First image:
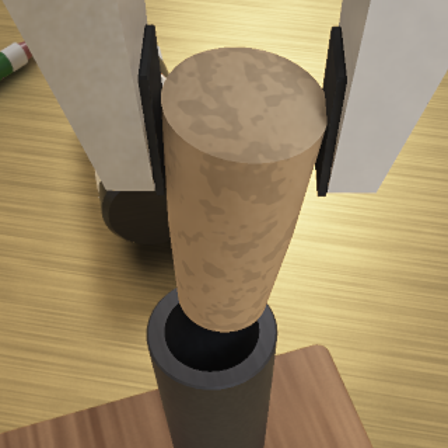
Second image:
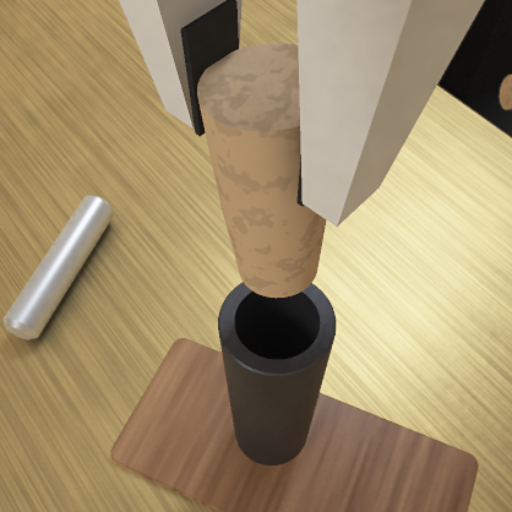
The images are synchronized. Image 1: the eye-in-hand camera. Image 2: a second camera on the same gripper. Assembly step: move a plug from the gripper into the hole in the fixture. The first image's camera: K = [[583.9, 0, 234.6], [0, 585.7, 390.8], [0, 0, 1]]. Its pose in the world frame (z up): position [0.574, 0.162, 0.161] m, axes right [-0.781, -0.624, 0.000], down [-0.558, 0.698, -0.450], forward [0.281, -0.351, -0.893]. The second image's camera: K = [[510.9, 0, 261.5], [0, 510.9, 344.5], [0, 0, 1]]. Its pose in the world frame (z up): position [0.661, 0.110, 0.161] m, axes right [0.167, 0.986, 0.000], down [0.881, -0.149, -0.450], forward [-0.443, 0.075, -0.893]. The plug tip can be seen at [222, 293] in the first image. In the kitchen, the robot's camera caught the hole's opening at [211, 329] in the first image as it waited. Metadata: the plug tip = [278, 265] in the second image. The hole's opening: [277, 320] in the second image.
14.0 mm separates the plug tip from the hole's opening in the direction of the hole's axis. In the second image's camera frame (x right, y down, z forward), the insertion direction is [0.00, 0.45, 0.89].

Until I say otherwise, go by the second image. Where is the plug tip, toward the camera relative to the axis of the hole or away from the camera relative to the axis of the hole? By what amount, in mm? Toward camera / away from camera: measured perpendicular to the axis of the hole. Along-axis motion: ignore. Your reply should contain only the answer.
Away, 3 mm
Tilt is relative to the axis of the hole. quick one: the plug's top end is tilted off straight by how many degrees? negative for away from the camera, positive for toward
-4°
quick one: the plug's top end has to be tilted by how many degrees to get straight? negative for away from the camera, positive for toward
+4°
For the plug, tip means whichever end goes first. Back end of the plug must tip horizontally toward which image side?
Right
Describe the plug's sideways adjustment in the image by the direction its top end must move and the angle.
Right, 4°
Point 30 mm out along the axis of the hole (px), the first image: [203, 206]
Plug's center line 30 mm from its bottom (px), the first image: [242, 131]
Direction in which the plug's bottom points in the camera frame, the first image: [-0.09, 0.44, 0.90]
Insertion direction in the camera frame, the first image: [0.00, 0.45, 0.89]
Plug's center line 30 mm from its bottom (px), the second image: [270, 112]
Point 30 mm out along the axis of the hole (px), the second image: [282, 219]
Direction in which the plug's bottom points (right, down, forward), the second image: [0.06, 0.51, 0.86]
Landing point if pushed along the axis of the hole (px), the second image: [276, 306]
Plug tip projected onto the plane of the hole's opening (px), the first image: [224, 341]
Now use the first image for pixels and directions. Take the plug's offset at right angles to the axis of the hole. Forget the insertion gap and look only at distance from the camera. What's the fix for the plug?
Move it away from the camera.
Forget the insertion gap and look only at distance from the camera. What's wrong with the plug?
Too close to the camera.
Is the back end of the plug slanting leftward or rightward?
It slants rightward.
